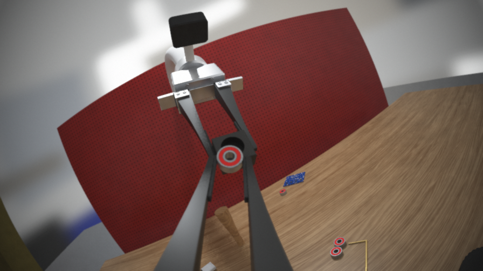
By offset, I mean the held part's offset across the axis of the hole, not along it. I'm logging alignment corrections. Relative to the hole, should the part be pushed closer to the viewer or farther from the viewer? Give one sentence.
It should be pushed farther from the viewer.
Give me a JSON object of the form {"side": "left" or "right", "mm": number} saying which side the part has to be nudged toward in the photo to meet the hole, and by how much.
{"side": "right", "mm": 2}
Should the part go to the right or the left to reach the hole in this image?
The right
